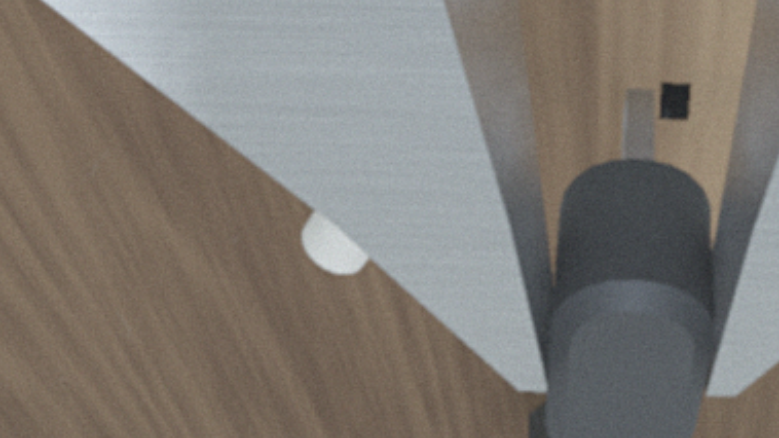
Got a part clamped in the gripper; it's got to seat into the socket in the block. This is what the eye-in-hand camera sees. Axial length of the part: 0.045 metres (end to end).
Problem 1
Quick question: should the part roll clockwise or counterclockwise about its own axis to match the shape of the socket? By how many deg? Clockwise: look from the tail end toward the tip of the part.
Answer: counterclockwise, 4°
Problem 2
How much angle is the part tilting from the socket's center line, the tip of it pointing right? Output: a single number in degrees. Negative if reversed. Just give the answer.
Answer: 0
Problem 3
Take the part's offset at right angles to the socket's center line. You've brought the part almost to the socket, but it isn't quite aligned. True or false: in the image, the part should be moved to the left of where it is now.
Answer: False
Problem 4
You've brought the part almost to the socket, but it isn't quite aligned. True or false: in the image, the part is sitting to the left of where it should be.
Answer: True
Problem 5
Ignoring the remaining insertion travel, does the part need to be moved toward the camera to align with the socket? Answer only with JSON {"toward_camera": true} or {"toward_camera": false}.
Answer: {"toward_camera": false}
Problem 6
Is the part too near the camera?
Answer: Yes
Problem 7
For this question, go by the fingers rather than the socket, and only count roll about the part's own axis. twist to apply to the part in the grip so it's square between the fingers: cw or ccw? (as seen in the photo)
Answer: ccw
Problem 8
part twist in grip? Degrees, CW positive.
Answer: +4°
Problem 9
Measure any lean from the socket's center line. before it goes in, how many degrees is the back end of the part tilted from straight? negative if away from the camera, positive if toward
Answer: +2°
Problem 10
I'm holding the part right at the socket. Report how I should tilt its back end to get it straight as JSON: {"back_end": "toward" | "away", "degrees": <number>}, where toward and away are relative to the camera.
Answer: {"back_end": "away", "degrees": 2}
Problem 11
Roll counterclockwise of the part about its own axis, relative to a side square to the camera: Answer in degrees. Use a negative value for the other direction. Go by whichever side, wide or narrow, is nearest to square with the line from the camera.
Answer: -4
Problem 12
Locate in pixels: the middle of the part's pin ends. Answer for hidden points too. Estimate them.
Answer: (631,165)
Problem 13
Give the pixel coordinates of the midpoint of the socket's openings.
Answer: (671,159)
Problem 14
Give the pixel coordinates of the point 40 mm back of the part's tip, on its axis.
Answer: (626,367)
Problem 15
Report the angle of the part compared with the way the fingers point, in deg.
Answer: 67°
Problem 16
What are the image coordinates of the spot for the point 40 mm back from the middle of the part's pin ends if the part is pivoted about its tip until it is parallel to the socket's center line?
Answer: (624,375)
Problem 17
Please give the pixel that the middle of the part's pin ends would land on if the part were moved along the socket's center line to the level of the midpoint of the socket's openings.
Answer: (632,142)
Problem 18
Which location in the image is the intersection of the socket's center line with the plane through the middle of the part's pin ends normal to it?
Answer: (671,182)
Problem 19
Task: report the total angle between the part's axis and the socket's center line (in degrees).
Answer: 2°
